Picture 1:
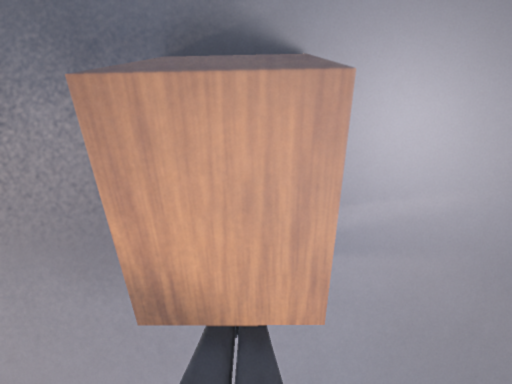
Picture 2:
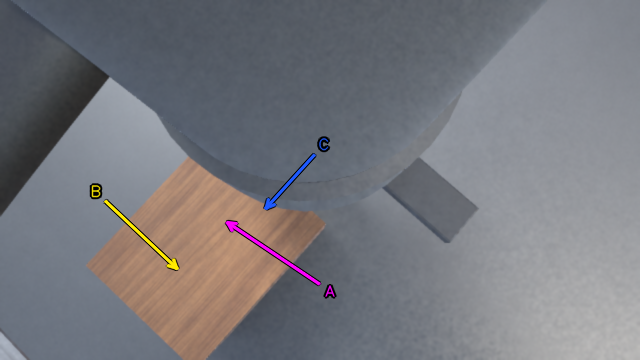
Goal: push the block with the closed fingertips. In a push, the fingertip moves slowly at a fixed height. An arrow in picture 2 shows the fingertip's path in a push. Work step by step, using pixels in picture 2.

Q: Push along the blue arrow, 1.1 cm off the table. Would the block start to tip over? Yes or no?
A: Center of mass: (224, 243)
Path: (314, 155) to (266, 208)
The push is 1.1 cm up, and the edge of the base is 3.5 cm past the center of mass.
Tipping takes table friction over about 3.2, and most tables have less.
Answer: No
